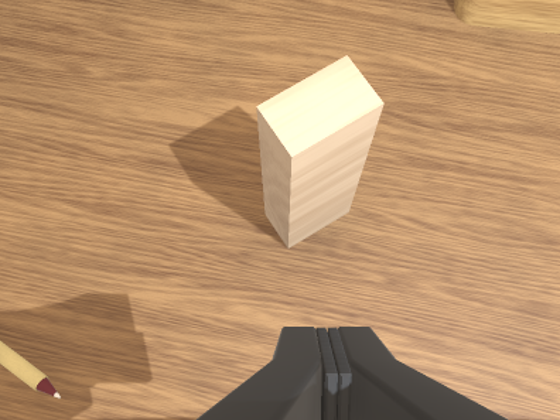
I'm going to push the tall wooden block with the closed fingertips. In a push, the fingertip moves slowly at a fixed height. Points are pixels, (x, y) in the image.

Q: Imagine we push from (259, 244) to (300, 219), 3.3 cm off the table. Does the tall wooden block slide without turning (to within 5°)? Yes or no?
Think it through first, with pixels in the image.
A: In the image, it goes mostly right.
The center of mass is at (312, 170). Projected to the push's height, it's at (309, 191).
The push's line passes below the center of mass.
Pushing right, below the center of mass, turns it counterclockwise.
Answer: No
